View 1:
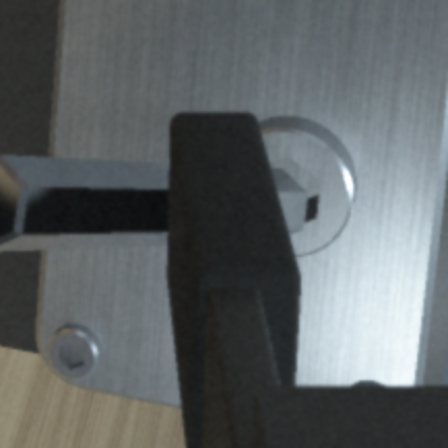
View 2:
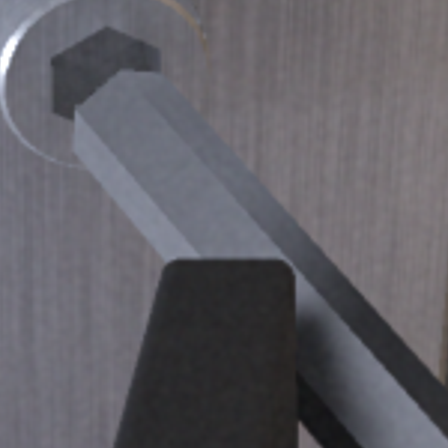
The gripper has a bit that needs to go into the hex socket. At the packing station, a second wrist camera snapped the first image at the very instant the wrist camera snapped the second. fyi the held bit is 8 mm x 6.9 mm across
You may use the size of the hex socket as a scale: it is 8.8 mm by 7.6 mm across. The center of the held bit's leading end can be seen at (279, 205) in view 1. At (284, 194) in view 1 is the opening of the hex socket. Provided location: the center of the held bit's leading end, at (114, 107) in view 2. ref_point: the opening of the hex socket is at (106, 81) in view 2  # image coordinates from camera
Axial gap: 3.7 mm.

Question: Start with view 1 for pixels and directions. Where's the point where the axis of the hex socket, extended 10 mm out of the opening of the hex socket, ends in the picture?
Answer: (271, 224)
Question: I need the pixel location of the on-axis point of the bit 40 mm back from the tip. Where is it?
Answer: (46, 203)
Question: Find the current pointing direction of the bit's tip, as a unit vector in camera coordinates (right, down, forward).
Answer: [0.61, 0.17, 0.77]
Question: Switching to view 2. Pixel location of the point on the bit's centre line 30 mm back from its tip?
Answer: (377, 411)
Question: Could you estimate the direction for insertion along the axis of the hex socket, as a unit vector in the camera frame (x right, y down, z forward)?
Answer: [-0.27, -0.44, 0.85]
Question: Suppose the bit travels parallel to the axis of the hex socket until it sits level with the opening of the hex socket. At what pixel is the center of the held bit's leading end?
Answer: (106, 80)
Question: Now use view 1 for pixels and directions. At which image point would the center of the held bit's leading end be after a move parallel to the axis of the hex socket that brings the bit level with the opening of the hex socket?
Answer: (284, 194)
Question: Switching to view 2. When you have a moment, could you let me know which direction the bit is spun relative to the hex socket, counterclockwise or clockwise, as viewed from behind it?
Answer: Counterclockwise
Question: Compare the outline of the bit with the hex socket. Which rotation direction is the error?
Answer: Counterclockwise
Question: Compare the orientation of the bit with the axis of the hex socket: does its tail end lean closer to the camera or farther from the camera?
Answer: farther
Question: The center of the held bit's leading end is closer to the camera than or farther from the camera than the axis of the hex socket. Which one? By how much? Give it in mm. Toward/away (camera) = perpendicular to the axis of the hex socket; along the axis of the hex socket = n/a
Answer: 0.0 mm
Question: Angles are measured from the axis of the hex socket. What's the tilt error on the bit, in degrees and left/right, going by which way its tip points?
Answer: 20.2° left
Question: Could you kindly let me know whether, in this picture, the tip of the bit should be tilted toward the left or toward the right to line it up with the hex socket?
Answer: The tip should be tilted toward the right.
